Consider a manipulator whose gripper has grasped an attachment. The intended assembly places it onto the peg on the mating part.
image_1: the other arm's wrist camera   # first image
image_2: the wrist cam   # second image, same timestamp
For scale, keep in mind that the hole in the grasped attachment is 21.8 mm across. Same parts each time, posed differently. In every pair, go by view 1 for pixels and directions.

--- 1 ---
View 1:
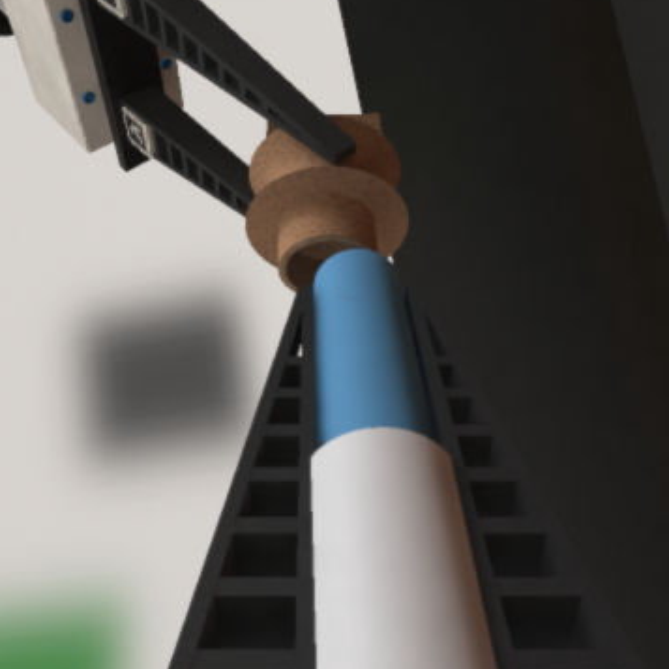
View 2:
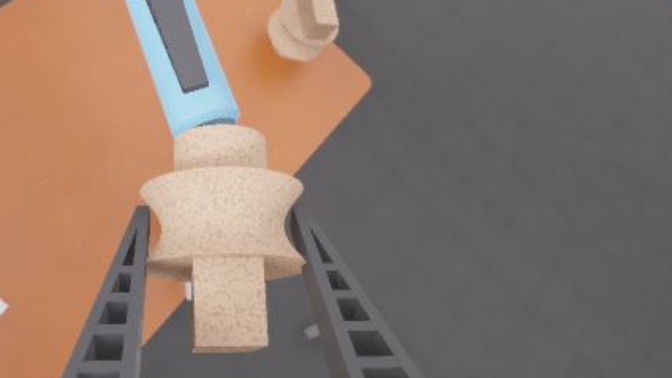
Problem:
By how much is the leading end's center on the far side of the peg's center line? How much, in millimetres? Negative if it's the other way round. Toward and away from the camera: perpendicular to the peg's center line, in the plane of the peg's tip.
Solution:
0
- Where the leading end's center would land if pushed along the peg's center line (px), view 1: (329, 284)
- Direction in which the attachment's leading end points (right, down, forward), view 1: [0.01, 0.68, -0.73]

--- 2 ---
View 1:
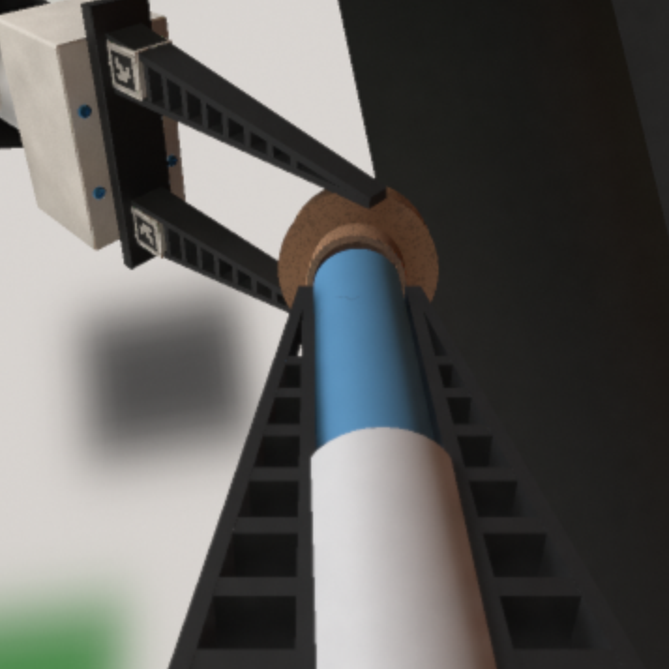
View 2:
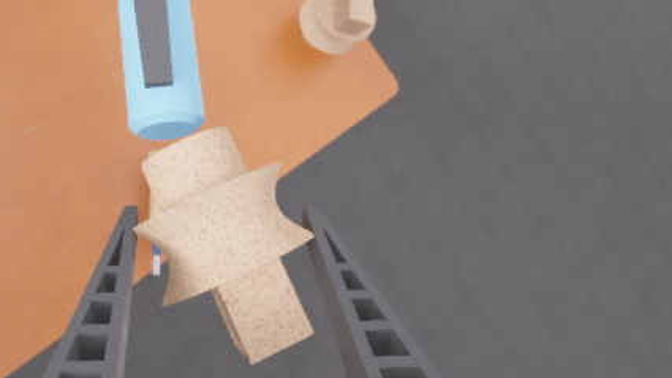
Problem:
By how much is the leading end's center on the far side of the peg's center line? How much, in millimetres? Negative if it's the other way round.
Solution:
+4
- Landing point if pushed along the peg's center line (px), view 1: (357, 295)
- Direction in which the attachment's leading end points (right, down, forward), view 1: [-0.08, 0.12, -0.99]

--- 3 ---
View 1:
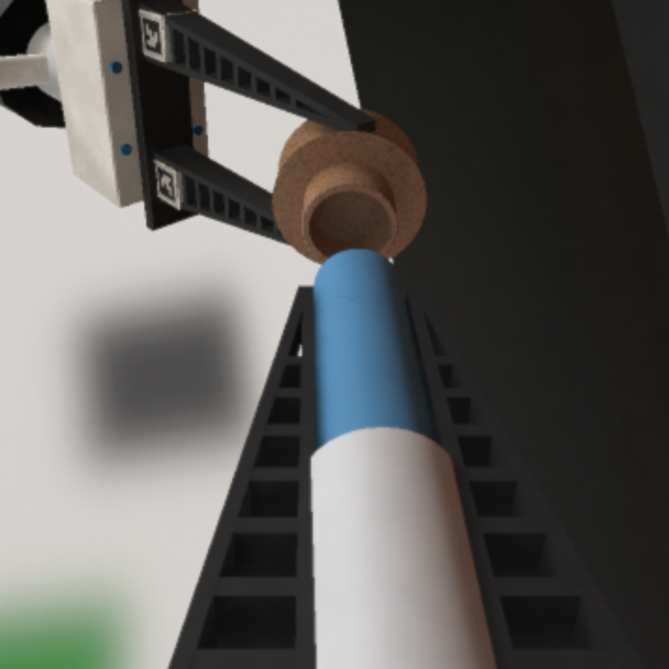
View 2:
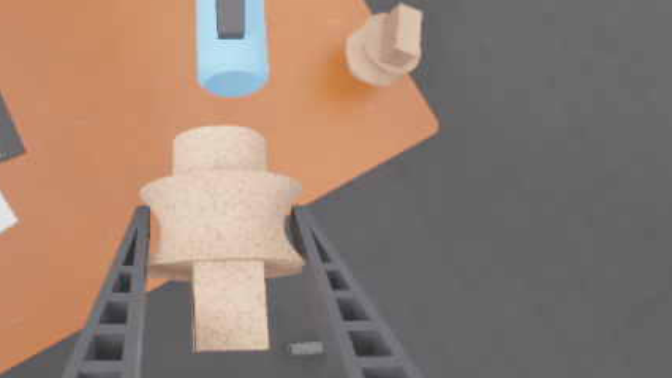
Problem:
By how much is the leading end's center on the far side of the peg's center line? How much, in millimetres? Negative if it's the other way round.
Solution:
-5
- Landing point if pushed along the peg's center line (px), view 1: (353, 264)
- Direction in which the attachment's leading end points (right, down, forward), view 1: [-0.03, 0.41, -0.91]
